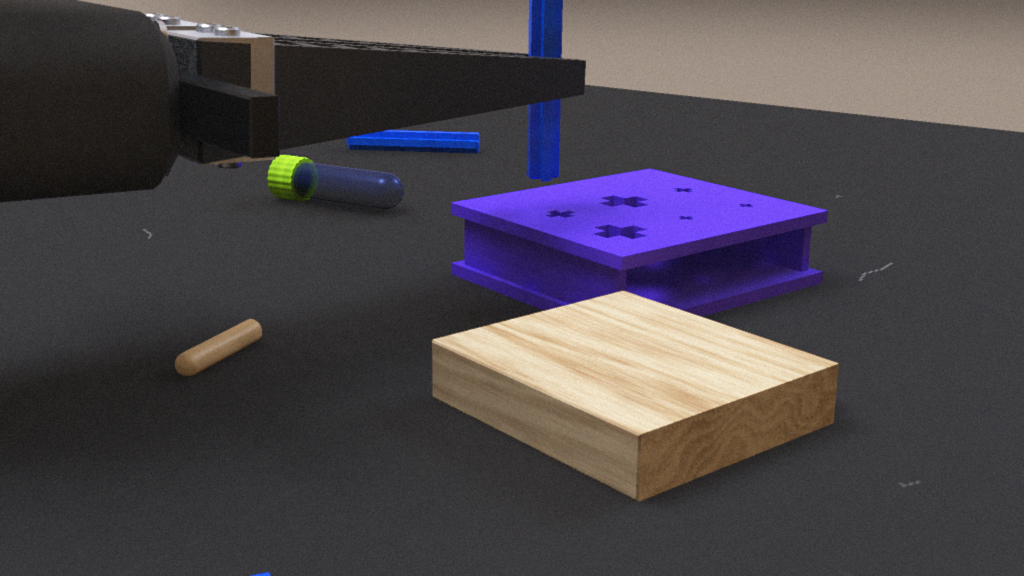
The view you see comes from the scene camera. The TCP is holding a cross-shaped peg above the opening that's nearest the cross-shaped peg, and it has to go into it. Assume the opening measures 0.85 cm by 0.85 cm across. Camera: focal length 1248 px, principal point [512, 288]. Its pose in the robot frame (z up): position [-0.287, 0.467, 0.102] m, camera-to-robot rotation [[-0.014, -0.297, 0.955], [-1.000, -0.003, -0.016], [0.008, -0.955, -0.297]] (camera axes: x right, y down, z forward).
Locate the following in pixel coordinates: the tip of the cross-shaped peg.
[542, 177]
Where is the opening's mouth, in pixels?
[559, 213]
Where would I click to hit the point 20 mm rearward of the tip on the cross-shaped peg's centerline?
[544, 104]
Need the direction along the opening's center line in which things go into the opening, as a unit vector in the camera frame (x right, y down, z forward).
[-0.01, 0.95, 0.30]
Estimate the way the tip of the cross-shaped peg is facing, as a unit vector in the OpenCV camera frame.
[-0.01, 0.93, 0.36]
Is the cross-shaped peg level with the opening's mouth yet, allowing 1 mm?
no
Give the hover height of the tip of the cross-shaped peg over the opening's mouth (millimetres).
9 mm
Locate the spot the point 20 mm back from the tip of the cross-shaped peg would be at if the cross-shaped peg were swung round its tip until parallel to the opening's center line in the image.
[543, 104]
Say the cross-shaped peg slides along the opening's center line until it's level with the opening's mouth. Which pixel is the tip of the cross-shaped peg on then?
[542, 208]
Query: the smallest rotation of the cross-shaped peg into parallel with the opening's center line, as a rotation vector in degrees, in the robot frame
[0, 4, 0]
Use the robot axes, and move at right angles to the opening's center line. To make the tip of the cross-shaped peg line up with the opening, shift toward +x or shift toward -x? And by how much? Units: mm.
-x, 5 mm
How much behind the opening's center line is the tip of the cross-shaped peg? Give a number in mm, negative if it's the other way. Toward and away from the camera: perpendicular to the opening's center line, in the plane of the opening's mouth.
+5
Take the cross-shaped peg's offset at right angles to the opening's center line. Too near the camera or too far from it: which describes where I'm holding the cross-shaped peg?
Too far from it.
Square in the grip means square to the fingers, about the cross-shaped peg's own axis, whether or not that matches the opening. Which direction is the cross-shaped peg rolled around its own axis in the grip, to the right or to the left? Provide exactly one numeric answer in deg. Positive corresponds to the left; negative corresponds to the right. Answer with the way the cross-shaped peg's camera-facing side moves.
+25
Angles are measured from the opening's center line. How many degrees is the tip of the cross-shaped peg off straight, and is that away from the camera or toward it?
4°, away from the camera
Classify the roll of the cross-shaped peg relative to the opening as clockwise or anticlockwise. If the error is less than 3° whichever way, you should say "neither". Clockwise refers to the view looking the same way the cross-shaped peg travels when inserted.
clockwise
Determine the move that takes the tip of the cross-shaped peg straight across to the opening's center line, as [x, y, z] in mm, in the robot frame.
[-5.4, -4.4, 0.0]
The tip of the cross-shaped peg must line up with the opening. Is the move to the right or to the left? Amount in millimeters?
right, 5 mm
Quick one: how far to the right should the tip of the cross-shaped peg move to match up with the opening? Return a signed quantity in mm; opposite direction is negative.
+5
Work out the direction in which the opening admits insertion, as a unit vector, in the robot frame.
[0.00, 0.00, -1.00]
